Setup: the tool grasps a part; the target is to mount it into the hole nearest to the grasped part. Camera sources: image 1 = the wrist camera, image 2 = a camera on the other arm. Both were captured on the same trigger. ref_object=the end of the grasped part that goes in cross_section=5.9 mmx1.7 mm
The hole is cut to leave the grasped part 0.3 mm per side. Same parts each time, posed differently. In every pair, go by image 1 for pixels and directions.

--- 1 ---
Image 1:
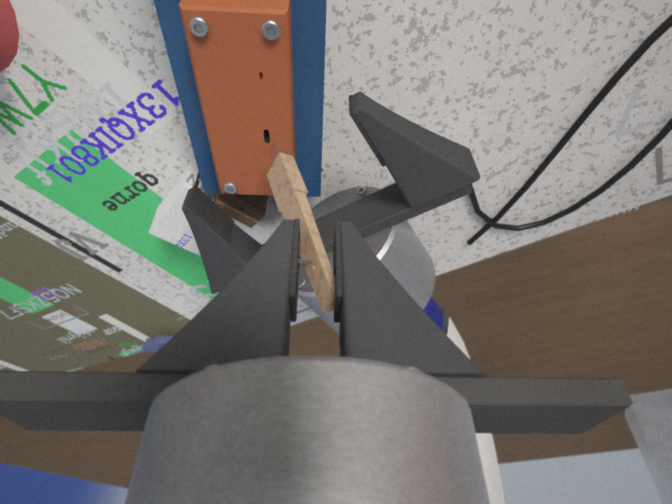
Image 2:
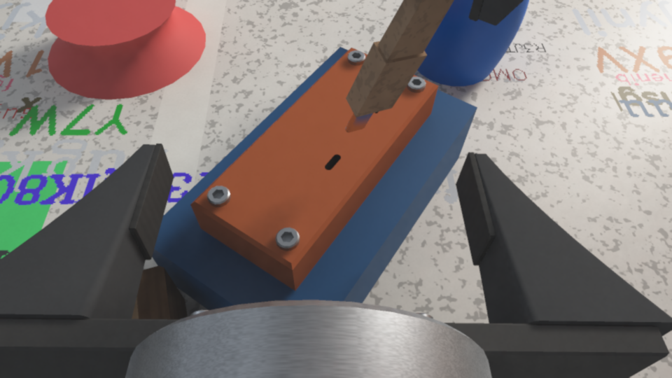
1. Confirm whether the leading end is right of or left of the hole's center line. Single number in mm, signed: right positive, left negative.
3

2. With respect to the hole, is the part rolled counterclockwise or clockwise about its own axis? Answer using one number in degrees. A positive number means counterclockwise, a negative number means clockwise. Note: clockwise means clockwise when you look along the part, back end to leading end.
-29

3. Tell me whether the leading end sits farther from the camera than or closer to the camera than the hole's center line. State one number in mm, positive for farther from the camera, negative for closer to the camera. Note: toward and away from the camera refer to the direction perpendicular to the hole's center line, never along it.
-5

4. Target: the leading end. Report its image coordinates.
(272, 147)

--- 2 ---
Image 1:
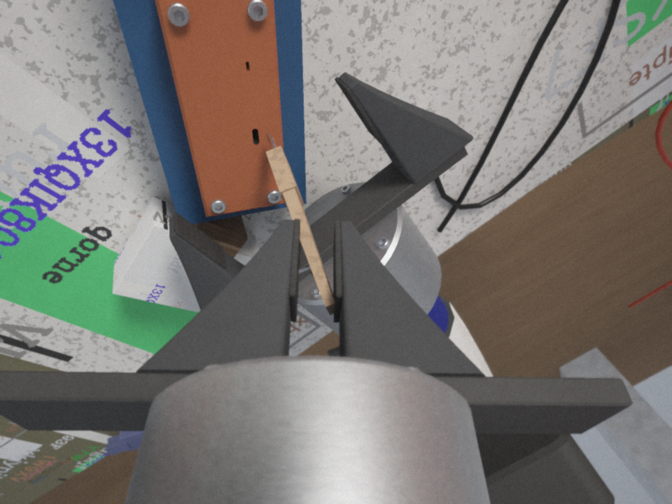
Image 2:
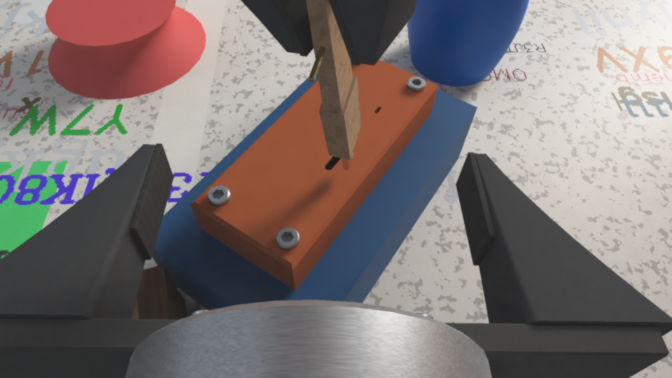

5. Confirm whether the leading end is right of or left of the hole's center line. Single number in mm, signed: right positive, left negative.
5

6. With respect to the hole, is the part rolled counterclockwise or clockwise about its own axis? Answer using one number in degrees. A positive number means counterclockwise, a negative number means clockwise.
17

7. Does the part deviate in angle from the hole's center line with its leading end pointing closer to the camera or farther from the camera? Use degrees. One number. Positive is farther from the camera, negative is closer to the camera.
-11

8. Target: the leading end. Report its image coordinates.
(270, 138)

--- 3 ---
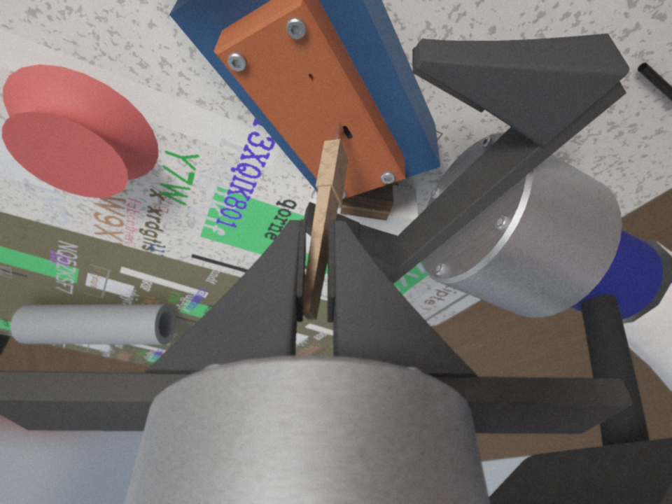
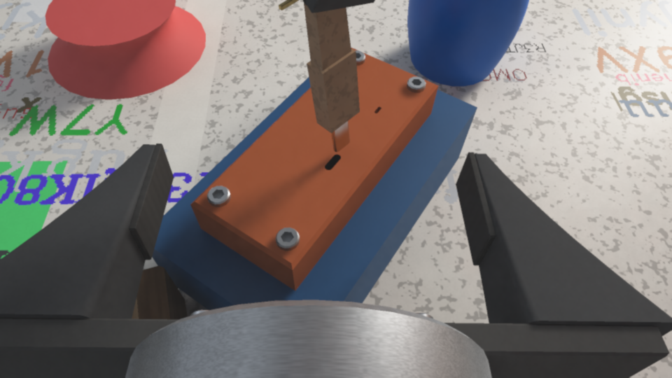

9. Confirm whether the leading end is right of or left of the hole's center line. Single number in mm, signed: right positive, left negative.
-3

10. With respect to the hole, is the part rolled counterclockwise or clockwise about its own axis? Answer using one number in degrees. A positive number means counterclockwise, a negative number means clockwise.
-13

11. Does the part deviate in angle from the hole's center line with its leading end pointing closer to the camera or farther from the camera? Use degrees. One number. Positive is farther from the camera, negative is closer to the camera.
-5

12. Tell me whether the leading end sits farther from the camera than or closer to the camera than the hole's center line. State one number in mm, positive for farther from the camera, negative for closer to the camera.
-4

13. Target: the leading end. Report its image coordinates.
(340, 127)

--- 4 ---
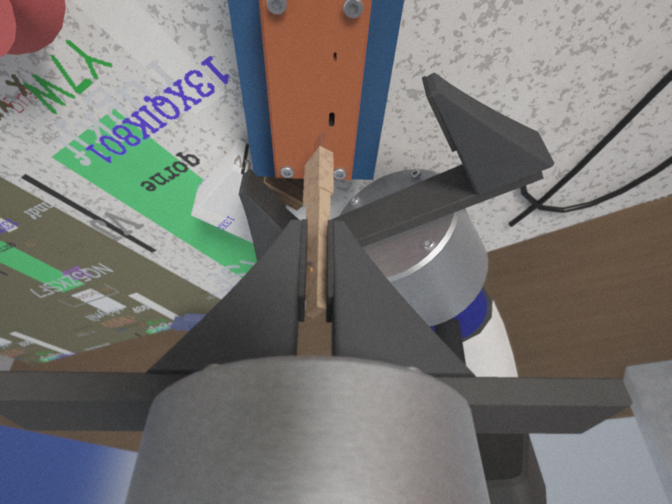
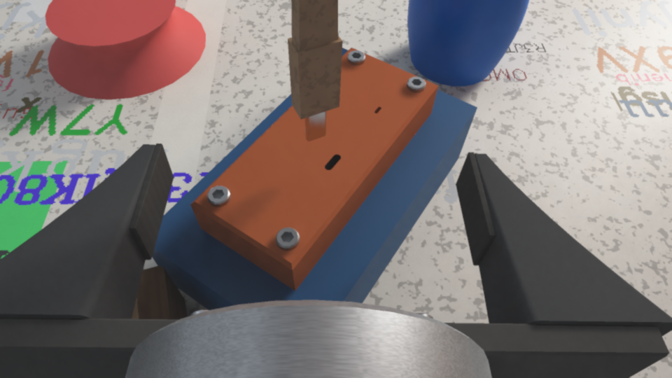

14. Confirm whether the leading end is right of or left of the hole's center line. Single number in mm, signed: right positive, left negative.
-5

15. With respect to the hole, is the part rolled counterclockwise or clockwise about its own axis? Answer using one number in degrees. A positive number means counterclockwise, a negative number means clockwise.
-30

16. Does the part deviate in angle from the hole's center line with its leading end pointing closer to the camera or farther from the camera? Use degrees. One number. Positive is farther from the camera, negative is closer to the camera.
1

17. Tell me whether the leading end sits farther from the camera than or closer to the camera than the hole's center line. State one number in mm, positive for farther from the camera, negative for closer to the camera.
1

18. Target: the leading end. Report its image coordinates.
(319, 138)

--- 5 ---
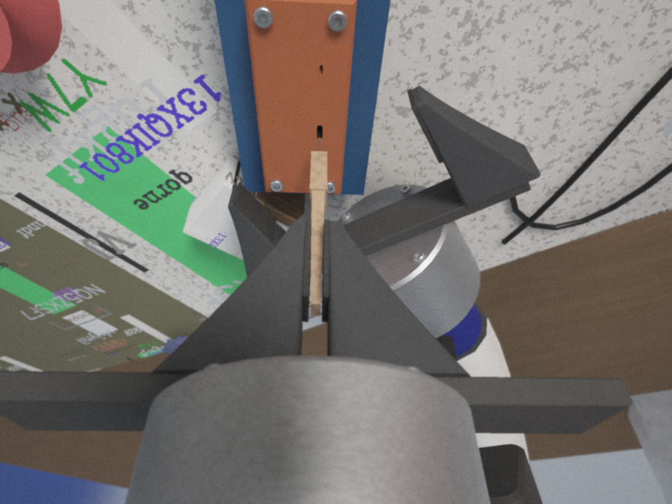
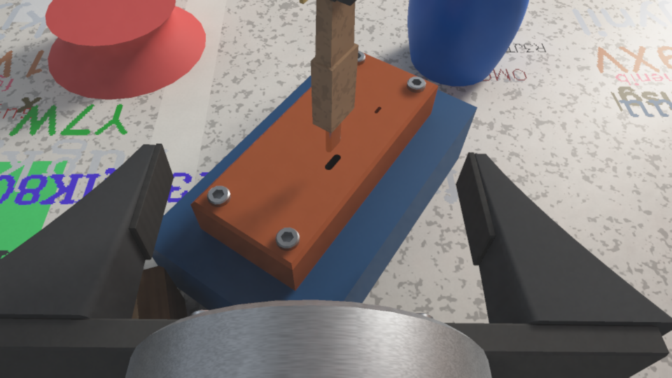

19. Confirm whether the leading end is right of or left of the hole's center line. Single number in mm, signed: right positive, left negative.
0

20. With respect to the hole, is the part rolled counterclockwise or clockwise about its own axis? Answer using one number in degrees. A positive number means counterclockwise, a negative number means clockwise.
0

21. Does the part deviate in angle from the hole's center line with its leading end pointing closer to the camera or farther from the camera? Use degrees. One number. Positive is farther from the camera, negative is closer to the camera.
0

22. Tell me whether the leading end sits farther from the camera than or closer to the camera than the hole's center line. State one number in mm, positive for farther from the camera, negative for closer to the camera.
0

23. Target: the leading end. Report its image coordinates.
(319, 143)
